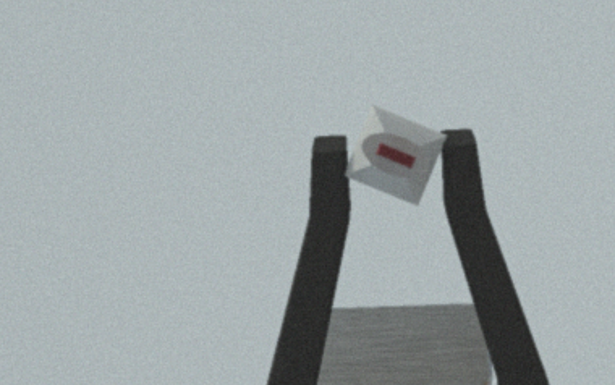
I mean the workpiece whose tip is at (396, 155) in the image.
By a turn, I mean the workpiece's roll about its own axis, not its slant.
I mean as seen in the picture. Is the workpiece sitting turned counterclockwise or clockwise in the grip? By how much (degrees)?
25.3 deg clockwise

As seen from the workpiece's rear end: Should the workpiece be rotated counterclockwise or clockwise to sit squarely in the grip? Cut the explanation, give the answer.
Clockwise
